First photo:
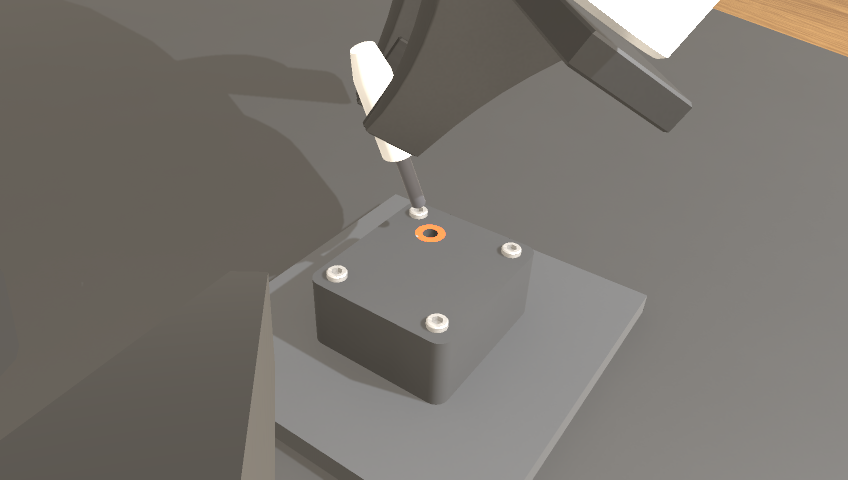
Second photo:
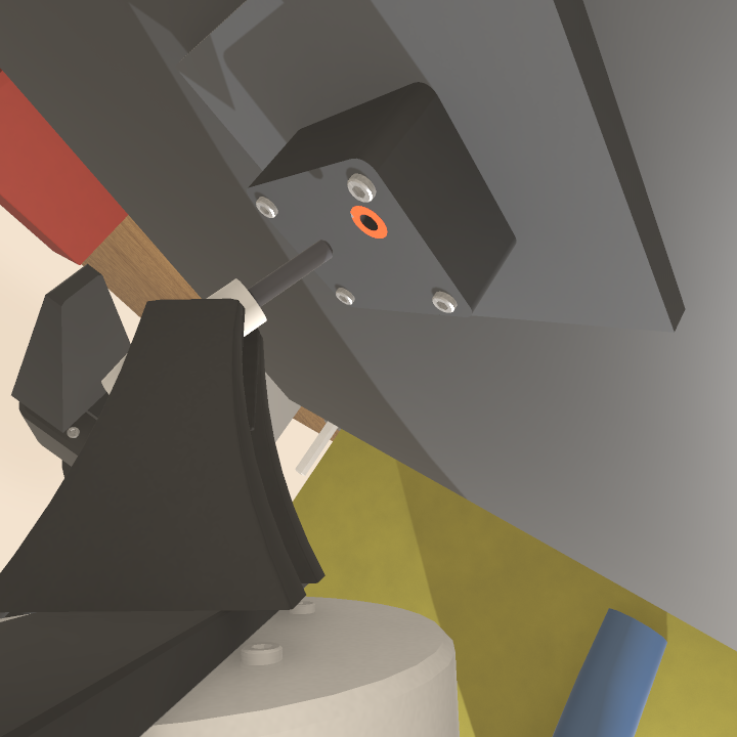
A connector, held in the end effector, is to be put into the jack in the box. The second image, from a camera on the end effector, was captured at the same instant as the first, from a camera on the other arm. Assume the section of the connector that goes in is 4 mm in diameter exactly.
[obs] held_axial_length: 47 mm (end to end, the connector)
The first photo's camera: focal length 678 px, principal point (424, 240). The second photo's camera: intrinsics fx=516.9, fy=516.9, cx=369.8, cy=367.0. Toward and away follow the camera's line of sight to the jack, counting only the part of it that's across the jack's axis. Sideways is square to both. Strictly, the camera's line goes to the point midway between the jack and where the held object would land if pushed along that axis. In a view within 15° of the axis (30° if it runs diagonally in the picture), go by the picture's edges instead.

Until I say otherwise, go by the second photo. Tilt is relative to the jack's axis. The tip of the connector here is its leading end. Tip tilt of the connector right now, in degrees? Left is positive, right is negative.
-17°

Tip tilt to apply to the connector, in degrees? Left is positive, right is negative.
+17°

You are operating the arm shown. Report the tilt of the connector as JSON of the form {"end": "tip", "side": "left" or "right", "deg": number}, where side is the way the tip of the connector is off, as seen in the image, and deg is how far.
{"end": "tip", "side": "right", "deg": 17}

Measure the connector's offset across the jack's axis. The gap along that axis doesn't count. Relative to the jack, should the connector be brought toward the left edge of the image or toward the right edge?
It should be brought toward the right edge.

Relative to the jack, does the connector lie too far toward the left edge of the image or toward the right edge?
It lies too far toward the left edge.

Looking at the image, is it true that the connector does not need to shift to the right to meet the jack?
No

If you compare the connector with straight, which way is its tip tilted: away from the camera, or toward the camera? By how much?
Toward the camera, 7 degrees
